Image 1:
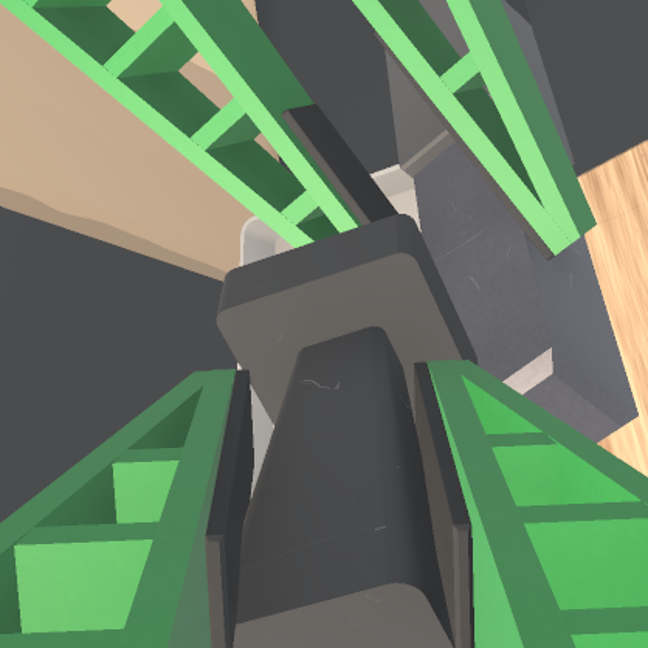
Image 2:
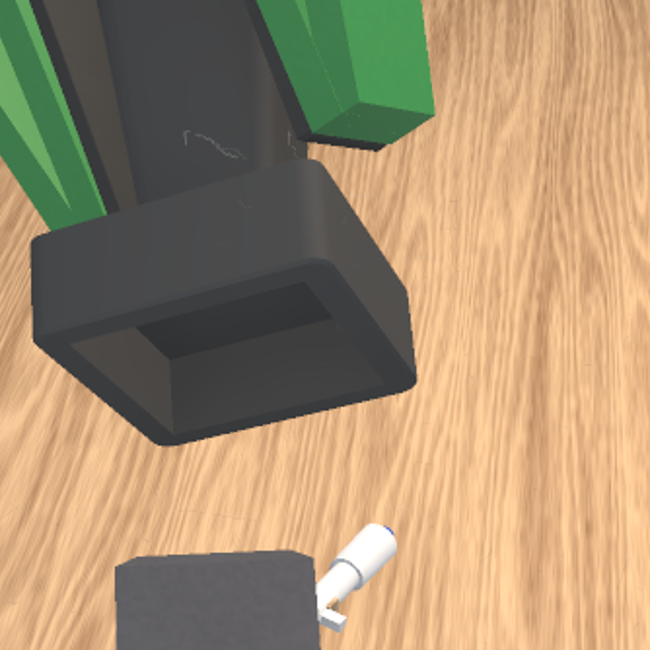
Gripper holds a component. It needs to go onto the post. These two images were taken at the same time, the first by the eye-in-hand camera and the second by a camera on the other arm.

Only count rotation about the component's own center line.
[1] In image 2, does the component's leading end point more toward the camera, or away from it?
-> toward

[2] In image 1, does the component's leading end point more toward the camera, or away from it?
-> away

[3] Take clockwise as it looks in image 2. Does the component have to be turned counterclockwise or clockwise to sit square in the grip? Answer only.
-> counterclockwise
